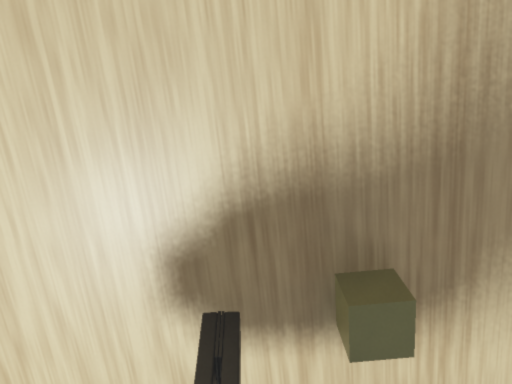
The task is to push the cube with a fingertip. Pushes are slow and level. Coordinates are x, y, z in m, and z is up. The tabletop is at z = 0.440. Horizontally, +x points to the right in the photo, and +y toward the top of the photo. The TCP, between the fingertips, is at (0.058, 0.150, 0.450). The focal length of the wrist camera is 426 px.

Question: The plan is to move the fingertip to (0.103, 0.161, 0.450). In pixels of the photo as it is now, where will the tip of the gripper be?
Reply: (355, 293)

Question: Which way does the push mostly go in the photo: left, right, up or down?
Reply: right

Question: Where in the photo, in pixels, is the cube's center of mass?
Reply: (372, 313)

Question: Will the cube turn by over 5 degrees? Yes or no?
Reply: Yes
